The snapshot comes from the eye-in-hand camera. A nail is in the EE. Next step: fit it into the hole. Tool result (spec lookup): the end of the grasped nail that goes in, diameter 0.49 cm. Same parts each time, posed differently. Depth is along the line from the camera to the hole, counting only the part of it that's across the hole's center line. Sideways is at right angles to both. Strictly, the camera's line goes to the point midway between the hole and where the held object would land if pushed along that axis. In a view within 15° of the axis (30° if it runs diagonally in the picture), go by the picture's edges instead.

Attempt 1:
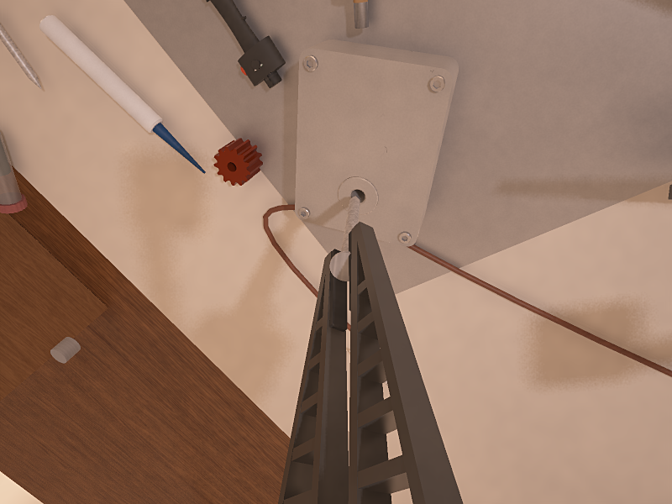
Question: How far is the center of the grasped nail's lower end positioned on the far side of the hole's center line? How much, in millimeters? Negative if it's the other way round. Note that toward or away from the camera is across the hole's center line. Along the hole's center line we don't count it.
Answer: -1.0

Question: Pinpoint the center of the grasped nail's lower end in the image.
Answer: [355, 196]

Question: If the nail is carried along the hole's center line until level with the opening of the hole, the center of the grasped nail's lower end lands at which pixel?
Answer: [356, 194]

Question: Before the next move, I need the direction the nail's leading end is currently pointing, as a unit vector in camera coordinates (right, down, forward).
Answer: [0.09, -0.46, 0.88]

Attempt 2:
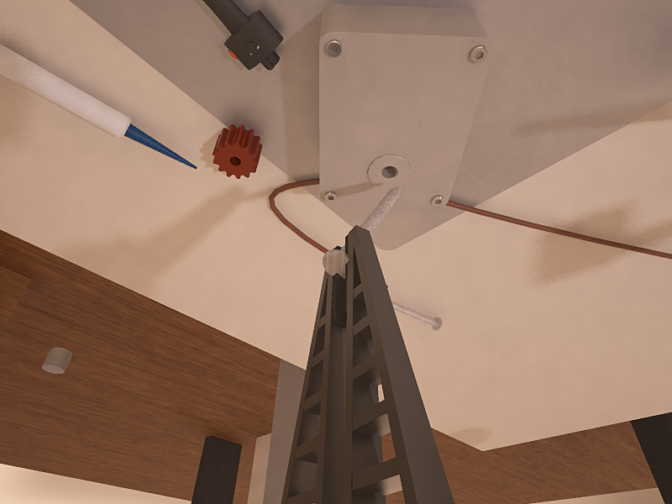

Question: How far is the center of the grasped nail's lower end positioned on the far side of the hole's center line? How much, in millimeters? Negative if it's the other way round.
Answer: 1.0

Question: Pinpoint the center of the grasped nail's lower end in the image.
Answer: [399, 187]

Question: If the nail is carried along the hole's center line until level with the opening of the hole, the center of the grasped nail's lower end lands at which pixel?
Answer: [397, 173]

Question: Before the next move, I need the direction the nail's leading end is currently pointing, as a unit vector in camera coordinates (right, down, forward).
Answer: [0.42, -0.50, 0.76]

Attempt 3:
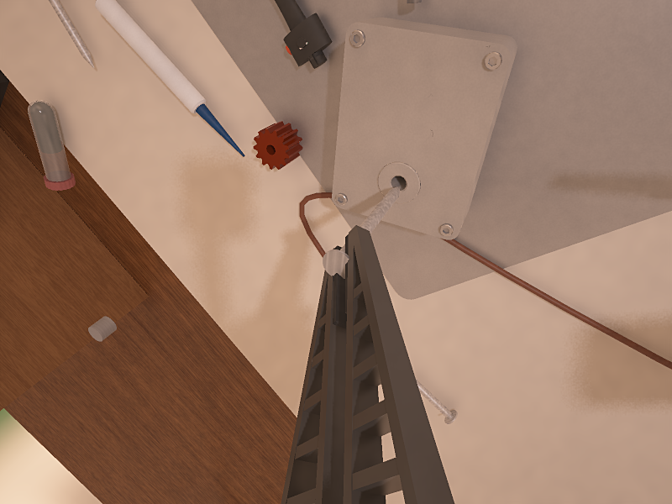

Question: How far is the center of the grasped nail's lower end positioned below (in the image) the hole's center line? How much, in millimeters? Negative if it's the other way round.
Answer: 0.9

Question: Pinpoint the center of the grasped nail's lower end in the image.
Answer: [399, 187]

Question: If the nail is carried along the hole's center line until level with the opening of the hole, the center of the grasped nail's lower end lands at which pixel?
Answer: [400, 186]

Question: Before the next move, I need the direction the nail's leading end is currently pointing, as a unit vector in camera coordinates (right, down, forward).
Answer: [0.42, -0.50, 0.76]

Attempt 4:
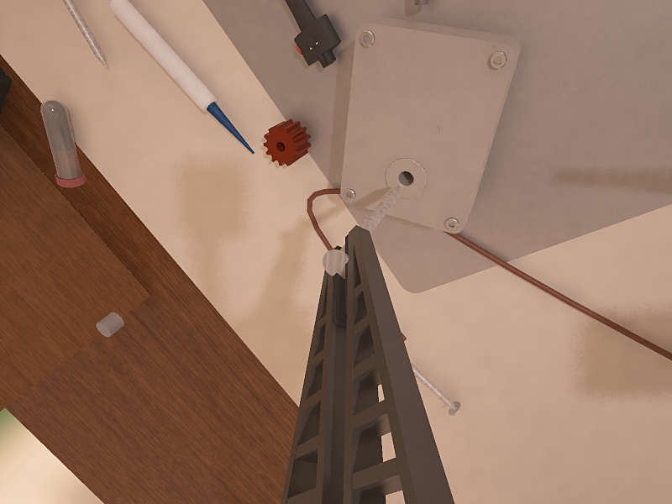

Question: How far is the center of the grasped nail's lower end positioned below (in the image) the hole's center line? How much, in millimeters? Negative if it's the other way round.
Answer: 0.0

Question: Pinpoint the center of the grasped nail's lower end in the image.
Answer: [399, 187]

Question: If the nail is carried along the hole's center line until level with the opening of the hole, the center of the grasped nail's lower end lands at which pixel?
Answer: [405, 179]

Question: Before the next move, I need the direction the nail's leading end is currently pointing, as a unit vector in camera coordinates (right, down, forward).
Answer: [0.42, -0.50, 0.76]
